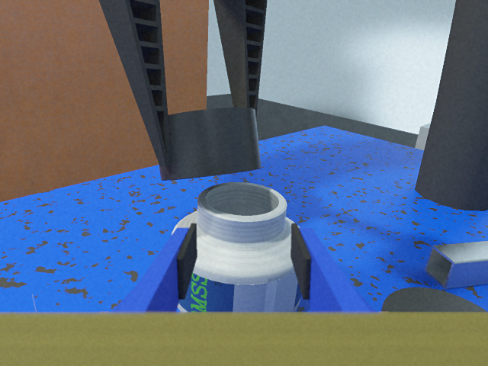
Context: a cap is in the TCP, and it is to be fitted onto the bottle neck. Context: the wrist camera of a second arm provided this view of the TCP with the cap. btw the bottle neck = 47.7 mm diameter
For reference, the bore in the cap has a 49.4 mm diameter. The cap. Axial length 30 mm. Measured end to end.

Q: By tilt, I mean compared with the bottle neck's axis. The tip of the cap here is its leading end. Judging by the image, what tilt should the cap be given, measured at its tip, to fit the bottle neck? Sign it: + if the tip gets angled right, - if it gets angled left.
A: -10°
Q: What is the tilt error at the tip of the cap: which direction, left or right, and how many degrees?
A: Right, 10°
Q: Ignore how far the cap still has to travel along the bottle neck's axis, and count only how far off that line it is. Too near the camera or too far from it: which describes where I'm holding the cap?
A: Too far from it.
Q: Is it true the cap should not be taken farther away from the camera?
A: Yes
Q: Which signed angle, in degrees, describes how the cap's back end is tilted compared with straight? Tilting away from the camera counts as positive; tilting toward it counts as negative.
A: +19°
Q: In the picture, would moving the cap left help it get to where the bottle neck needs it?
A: No
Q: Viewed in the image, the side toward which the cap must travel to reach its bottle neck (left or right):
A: Right
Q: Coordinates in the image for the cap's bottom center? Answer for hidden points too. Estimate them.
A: [211, 174]
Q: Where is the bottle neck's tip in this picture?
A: [242, 198]
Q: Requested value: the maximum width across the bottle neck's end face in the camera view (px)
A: 86 px
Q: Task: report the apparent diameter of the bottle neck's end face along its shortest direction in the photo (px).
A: 36 px
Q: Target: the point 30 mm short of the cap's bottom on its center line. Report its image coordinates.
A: [204, 116]
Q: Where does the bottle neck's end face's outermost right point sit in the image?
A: [285, 200]
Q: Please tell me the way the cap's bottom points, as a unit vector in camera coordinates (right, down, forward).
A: [0.12, 0.99, 0.07]
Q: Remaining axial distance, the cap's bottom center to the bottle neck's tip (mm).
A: 12 mm
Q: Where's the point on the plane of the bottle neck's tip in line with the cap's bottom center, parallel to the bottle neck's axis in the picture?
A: [211, 194]
